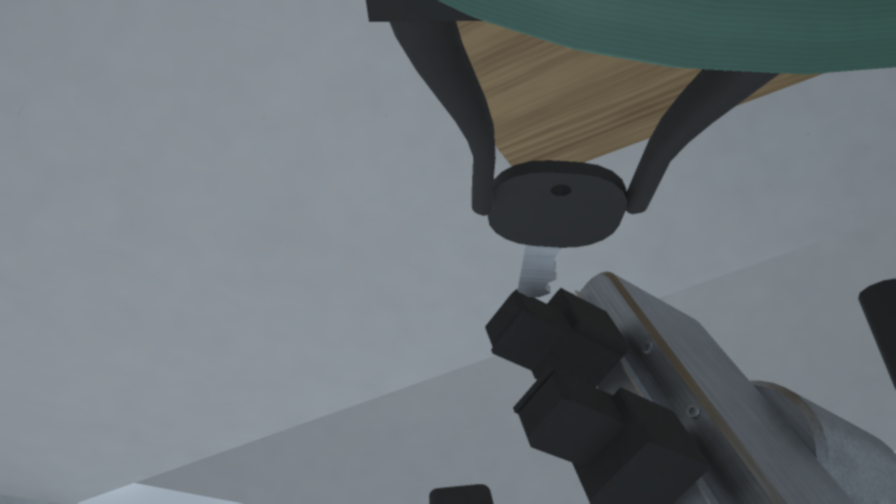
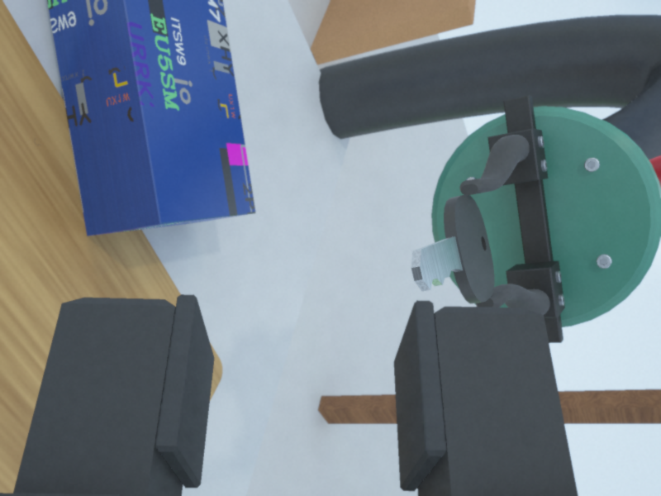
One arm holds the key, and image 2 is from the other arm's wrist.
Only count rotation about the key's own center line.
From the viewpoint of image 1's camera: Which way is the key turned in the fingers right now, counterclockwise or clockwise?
clockwise
